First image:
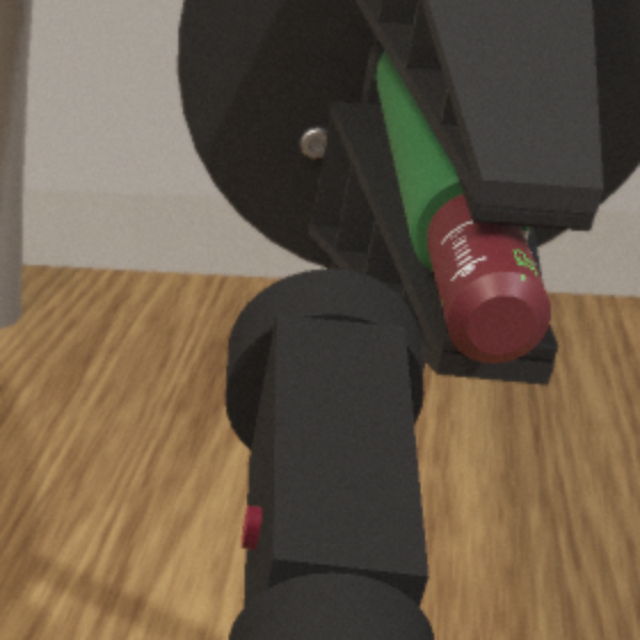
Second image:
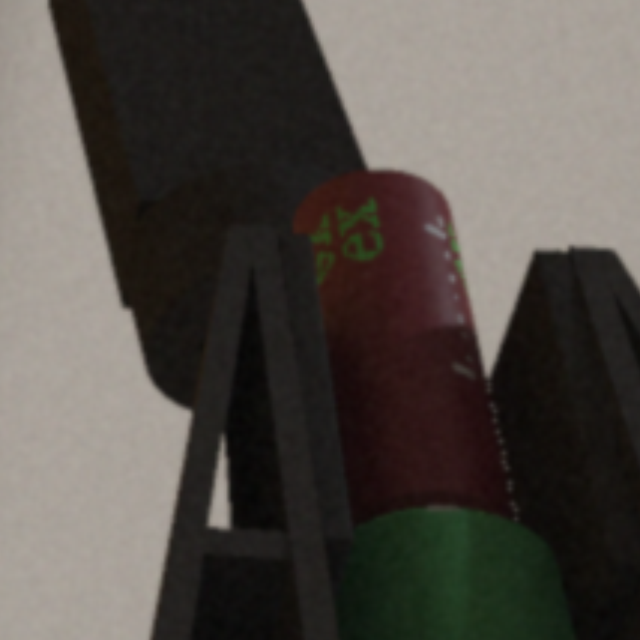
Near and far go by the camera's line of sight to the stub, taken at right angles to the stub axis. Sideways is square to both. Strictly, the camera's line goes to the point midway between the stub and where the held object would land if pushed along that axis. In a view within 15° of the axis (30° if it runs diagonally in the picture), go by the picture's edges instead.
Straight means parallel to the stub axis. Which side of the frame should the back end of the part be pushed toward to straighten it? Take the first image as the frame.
Right
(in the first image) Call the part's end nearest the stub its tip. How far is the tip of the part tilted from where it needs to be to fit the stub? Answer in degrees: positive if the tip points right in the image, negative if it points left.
+3°
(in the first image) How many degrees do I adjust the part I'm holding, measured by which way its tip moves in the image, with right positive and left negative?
-3°
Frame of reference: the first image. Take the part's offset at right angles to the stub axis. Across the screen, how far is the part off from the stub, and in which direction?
17.4 mm to the left
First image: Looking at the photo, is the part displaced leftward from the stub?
Yes
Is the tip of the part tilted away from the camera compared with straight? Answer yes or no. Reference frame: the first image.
no
